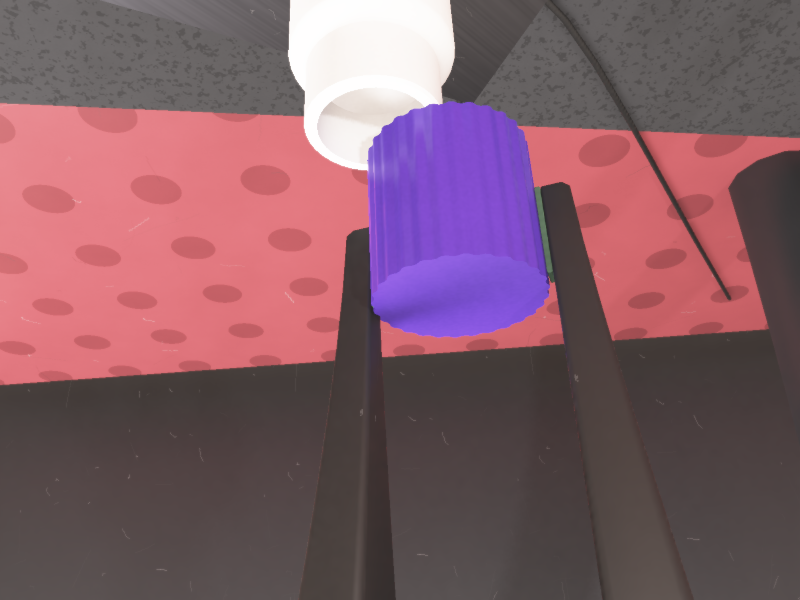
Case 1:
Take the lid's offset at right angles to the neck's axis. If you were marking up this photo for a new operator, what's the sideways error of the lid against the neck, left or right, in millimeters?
Right, 13 mm
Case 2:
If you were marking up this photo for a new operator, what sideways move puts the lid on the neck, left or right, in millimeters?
Left, 13 mm
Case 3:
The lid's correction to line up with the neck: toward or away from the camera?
Toward
